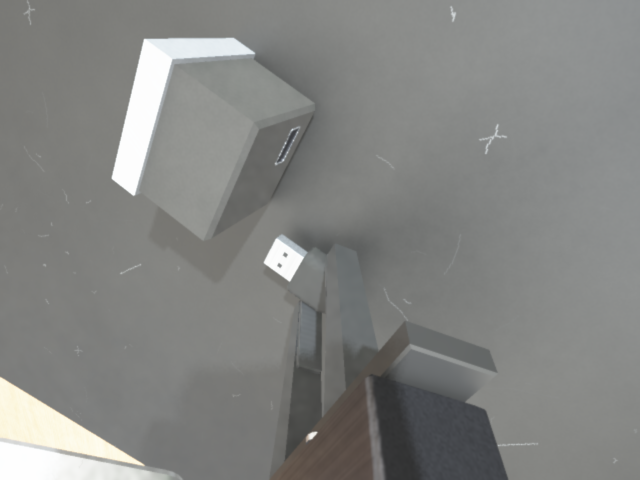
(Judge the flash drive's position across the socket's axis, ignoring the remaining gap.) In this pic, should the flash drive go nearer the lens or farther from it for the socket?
Nearer
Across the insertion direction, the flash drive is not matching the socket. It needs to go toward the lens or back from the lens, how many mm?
Toward the lens, 23 mm.
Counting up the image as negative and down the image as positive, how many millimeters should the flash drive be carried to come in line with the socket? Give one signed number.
-30 mm
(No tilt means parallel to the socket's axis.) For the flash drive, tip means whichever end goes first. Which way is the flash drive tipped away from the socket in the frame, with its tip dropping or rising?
dropping
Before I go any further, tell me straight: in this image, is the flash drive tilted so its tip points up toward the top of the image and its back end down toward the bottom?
No
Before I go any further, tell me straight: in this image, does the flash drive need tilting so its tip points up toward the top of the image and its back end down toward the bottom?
Yes
